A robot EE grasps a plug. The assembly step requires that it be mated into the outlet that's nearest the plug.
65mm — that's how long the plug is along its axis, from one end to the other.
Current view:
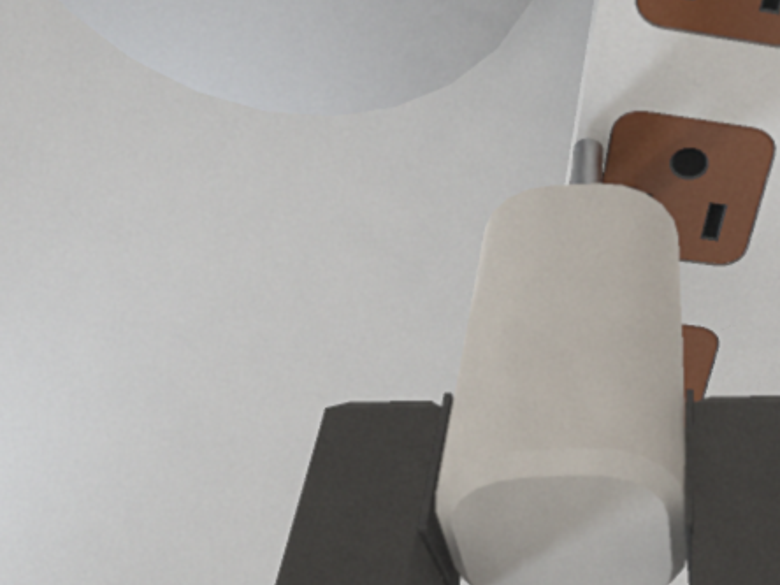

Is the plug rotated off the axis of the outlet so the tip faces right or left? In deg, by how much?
0.0°
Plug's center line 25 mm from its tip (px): (583, 289)
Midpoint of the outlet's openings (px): (682, 192)
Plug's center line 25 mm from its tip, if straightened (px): (583, 279)
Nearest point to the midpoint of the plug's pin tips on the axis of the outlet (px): (682, 195)
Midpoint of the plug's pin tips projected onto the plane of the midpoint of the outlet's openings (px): (592, 173)
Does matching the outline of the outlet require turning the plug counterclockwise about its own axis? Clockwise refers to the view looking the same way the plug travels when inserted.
No
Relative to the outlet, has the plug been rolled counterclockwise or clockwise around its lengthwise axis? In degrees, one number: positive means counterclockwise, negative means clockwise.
12.9
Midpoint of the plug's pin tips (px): (591, 176)
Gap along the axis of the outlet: 0.8 mm
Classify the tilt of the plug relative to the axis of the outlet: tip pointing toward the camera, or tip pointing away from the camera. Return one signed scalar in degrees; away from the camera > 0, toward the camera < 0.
-4.5
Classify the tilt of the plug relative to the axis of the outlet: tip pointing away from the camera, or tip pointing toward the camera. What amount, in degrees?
4.5° toward
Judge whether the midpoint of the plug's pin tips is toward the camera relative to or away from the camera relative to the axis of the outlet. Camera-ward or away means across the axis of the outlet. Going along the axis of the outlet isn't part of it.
Toward
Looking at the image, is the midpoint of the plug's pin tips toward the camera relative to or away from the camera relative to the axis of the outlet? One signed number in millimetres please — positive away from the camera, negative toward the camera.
-3.5
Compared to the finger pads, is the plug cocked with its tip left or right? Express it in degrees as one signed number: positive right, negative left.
-2.3
